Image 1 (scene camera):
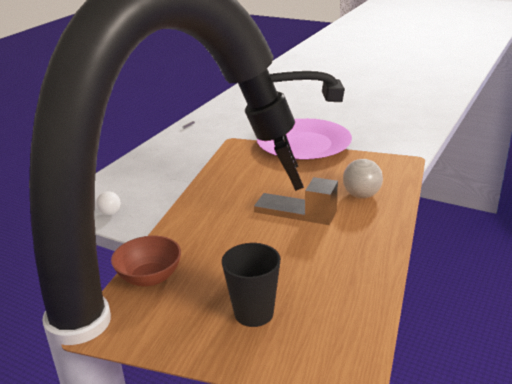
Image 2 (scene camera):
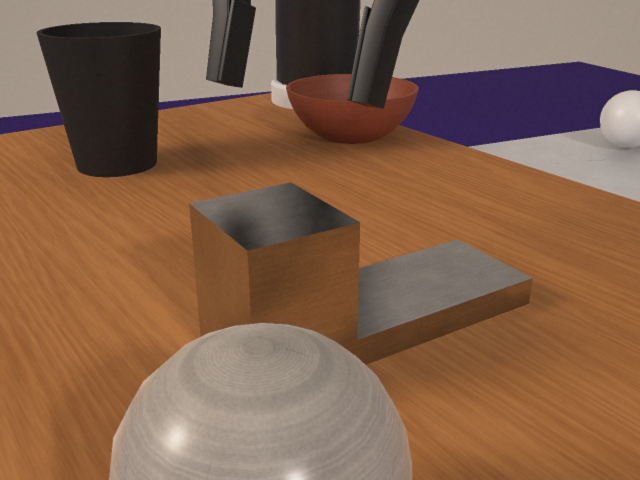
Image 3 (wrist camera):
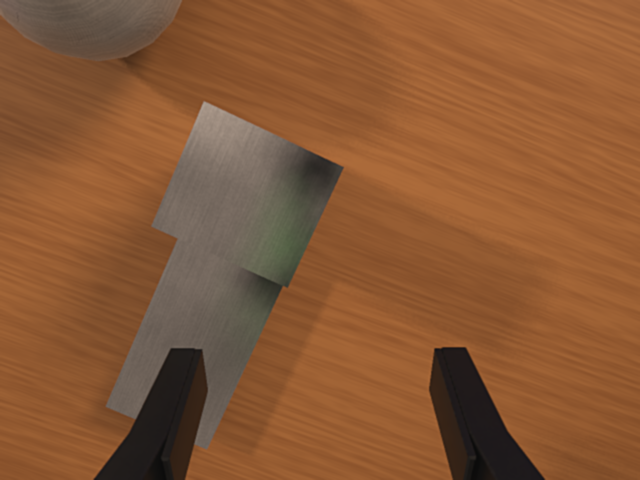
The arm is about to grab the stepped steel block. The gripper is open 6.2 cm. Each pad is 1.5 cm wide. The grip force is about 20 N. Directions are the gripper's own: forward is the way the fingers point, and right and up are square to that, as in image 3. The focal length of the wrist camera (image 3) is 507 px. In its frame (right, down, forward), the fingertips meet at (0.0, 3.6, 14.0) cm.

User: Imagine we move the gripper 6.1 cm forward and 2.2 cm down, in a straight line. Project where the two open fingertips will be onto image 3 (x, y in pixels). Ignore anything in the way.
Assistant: (241, 305) and (395, 305)

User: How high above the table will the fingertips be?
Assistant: 2.8 cm

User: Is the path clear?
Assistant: Yes

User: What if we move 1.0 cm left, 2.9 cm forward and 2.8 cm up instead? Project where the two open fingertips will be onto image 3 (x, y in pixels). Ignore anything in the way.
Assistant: (181, 231) and (388, 230)

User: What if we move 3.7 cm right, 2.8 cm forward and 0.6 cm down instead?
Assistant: (335, 323) and (524, 322)

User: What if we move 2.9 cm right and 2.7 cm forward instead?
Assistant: (311, 310) and (504, 310)

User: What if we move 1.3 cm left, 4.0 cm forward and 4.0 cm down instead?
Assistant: (203, 376) and (366, 375)

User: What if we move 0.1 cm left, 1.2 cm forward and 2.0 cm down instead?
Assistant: (218, 391) and (414, 390)

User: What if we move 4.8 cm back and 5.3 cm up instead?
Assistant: (99, 319) and (536, 318)

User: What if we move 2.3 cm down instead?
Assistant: (214, 429) and (423, 428)

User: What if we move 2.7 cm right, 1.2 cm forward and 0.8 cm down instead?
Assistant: (306, 362) and (511, 361)
